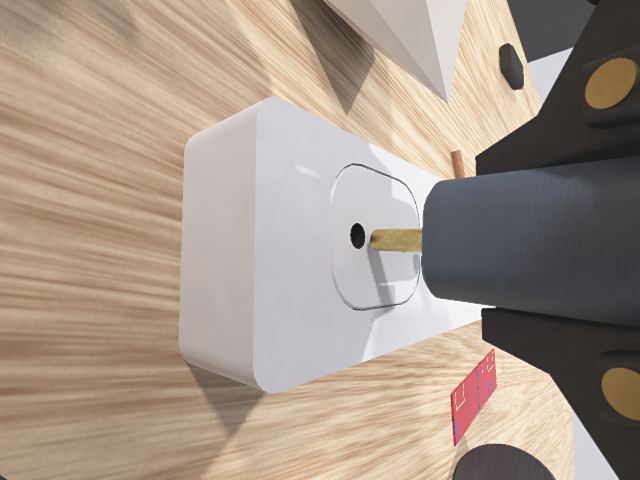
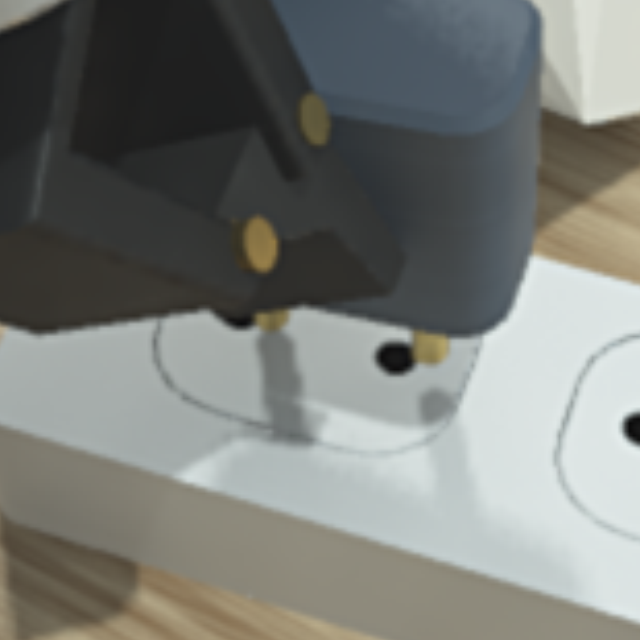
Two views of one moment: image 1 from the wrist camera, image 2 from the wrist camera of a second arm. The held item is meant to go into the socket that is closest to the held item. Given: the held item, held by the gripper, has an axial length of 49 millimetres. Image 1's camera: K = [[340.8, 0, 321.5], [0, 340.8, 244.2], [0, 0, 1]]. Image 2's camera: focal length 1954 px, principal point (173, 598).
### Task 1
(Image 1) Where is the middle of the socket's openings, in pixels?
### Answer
(383, 239)
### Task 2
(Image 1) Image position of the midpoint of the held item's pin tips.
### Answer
(401, 241)
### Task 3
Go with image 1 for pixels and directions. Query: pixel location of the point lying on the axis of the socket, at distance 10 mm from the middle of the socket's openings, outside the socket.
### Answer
(427, 236)
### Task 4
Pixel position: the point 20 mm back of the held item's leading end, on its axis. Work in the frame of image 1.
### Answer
(497, 243)
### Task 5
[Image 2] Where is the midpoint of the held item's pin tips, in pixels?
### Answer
(350, 335)
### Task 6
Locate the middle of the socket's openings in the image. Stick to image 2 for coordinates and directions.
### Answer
(318, 335)
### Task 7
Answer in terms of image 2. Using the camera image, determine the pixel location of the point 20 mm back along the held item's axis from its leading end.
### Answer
(340, 224)
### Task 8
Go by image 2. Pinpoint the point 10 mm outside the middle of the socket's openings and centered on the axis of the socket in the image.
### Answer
(321, 280)
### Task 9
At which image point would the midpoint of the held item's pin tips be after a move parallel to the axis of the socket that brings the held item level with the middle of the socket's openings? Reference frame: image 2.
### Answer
(349, 347)
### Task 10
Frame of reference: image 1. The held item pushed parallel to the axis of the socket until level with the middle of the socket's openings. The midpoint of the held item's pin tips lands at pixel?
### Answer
(392, 242)
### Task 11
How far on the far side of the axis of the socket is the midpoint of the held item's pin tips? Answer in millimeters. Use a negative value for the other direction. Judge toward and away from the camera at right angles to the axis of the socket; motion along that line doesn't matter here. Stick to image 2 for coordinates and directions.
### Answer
-1.4
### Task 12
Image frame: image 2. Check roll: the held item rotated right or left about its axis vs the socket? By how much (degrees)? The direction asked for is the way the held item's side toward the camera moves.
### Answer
1° right
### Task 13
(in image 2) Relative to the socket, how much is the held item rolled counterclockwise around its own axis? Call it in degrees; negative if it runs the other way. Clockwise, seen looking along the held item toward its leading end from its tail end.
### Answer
1
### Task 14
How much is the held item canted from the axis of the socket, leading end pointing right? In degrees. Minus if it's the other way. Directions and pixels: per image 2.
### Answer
6
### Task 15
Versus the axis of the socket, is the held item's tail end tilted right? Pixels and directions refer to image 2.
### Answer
no
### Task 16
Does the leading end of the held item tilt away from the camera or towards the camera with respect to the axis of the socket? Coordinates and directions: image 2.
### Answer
away
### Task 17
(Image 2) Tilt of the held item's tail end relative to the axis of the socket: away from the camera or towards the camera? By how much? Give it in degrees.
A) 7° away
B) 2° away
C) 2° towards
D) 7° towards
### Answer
C
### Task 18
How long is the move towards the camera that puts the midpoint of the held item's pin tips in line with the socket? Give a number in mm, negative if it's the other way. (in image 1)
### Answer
3.9
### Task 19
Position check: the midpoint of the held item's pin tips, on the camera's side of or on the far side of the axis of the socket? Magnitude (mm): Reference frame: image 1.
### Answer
3.9 mm to the far side
